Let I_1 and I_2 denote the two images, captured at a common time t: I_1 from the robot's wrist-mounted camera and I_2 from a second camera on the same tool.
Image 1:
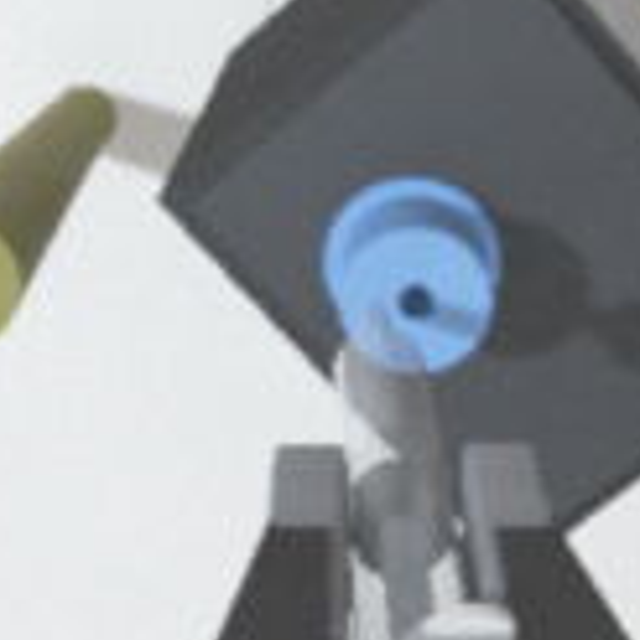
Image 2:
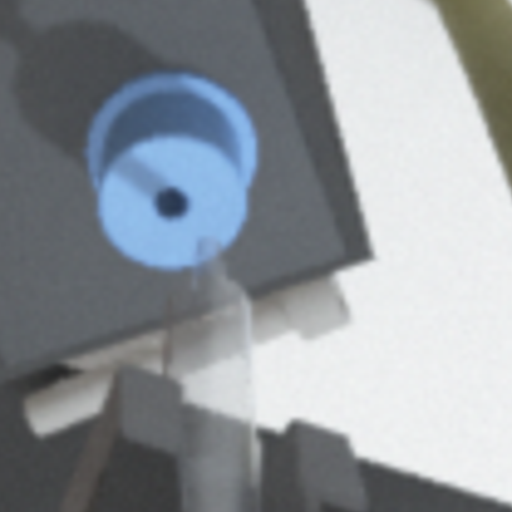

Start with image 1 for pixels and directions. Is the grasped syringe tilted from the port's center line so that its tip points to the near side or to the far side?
Near side

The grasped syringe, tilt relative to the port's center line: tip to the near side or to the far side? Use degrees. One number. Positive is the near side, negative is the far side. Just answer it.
2

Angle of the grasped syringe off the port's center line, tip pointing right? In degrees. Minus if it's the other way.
-2

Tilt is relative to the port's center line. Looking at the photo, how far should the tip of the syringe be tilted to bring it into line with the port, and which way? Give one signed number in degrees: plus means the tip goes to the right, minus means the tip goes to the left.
2°
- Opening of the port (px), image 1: (416, 302)
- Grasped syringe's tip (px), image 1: (373, 310)
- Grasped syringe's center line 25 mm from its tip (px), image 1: (384, 403)
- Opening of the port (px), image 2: (171, 204)
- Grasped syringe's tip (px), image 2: (208, 246)
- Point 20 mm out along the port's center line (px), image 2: (171, 284)
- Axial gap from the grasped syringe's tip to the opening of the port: 5.8 mm
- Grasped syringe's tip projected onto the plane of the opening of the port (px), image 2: (207, 224)
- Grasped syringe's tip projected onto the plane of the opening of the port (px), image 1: (372, 293)
